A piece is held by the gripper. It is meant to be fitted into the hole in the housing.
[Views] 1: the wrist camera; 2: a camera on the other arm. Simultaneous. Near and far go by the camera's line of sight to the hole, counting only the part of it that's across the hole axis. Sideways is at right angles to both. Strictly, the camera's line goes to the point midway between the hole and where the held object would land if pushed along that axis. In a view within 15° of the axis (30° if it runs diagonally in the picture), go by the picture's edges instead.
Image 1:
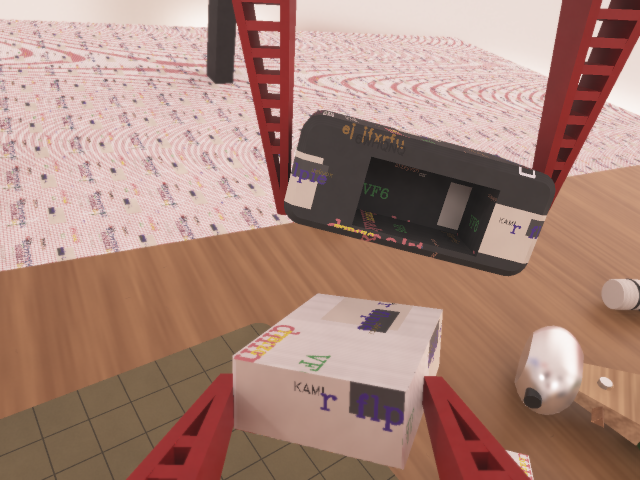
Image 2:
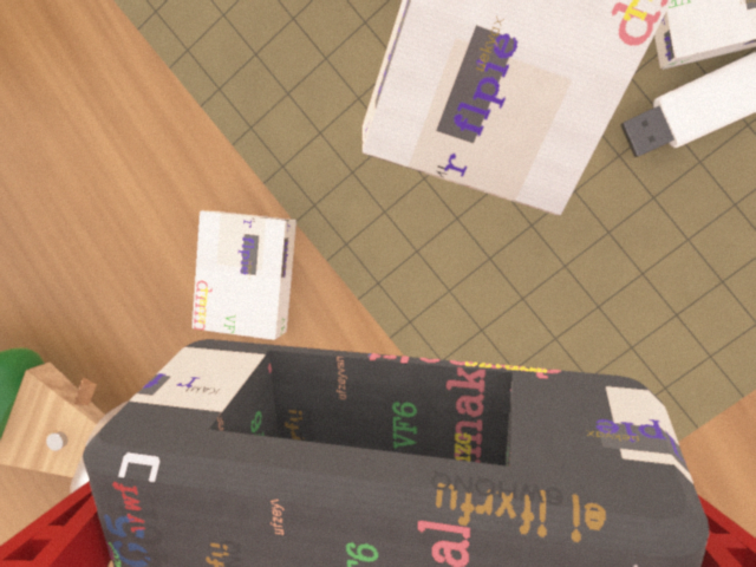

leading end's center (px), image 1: (376, 328)
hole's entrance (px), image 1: (425, 207)
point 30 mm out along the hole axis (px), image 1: (451, 239)
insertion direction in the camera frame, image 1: [0.02, -0.28, 0.96]
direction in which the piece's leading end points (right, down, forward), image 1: [0.35, -0.16, 0.92]
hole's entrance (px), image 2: (370, 399)
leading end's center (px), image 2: (457, 170)
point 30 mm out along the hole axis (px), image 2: (361, 169)
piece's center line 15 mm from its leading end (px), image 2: (497, 71)
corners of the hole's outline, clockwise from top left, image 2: (268, 350), (512, 372), (510, 466), (208, 429)
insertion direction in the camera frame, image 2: [0.03, 0.92, 0.40]
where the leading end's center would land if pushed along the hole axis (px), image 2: (453, 312)
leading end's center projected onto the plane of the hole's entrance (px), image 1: (369, 290)

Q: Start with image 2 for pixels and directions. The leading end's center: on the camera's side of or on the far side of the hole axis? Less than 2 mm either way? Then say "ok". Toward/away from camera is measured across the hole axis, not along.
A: far side

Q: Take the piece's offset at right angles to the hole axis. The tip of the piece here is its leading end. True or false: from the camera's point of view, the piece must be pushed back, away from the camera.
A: False

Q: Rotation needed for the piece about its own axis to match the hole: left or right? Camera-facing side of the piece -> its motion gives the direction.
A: left

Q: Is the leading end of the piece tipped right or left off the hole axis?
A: left

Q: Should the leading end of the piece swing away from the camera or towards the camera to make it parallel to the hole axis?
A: towards

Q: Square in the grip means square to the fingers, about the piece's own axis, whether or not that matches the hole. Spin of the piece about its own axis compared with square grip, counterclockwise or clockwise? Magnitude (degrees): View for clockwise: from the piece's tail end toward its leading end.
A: 1° clockwise

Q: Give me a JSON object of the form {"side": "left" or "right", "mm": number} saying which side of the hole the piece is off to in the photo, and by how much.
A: {"side": "right", "mm": 12.1}

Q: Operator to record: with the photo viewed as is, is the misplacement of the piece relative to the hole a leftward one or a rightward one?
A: Rightward

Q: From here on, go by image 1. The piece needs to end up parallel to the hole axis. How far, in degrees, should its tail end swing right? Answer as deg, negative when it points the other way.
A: 15

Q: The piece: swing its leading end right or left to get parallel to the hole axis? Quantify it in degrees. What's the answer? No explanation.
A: 15° left

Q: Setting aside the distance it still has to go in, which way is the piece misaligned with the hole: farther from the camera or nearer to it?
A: Farther
